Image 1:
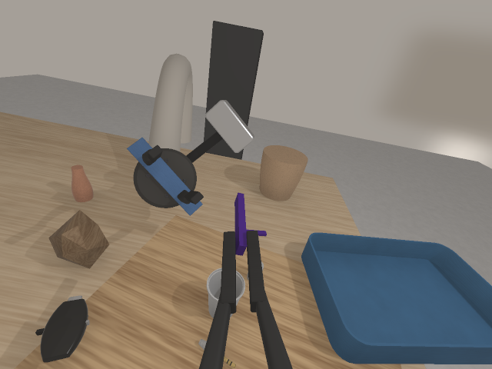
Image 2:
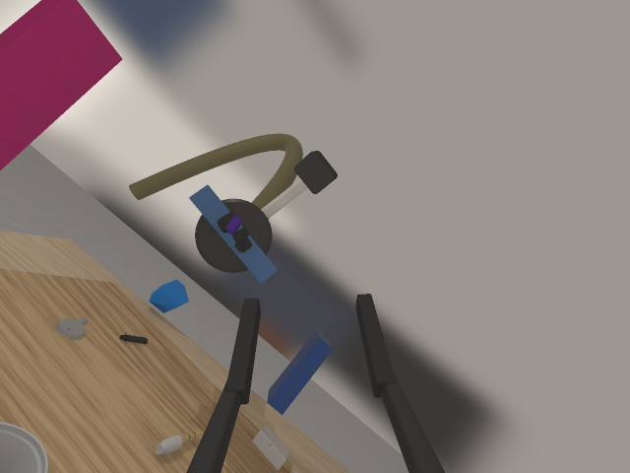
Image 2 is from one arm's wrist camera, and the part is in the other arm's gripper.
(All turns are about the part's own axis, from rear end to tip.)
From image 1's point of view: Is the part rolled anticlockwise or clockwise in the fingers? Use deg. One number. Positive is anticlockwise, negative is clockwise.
-18
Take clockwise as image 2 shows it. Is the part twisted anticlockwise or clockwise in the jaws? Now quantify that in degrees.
18° anticlockwise
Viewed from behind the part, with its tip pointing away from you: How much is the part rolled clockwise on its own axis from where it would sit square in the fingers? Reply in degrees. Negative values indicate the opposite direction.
18
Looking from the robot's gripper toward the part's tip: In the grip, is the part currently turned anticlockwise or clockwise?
Clockwise
